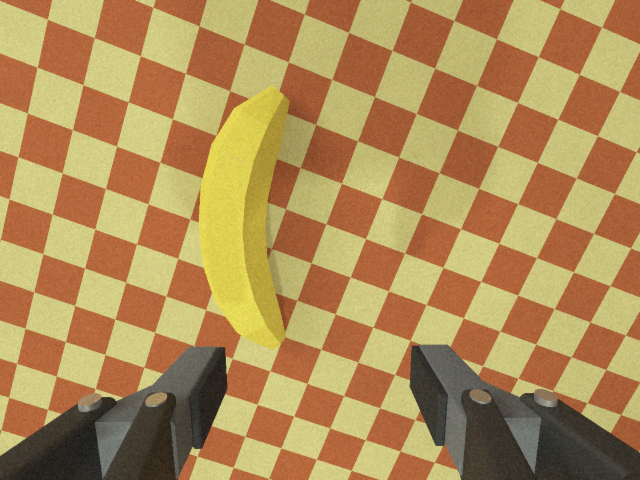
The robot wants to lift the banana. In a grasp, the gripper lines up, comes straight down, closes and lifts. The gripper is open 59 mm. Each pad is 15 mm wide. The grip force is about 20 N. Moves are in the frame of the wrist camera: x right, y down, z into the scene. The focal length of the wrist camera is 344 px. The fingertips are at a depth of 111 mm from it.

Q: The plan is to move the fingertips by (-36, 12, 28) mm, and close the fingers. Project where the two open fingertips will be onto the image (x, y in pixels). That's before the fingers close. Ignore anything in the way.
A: (155, 371) and (301, 369)

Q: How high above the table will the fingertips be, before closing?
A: 27 mm

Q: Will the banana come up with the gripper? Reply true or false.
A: false
